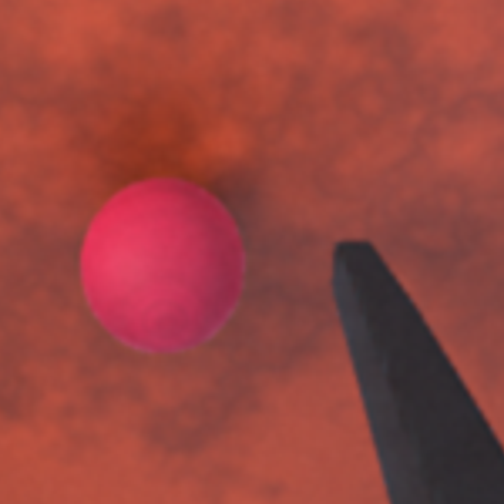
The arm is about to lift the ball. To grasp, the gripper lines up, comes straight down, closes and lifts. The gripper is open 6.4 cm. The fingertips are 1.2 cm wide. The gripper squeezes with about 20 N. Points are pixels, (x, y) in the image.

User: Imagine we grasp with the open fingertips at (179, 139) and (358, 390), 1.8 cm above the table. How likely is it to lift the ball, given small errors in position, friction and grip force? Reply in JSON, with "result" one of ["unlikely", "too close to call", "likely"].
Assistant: {"result": "unlikely"}
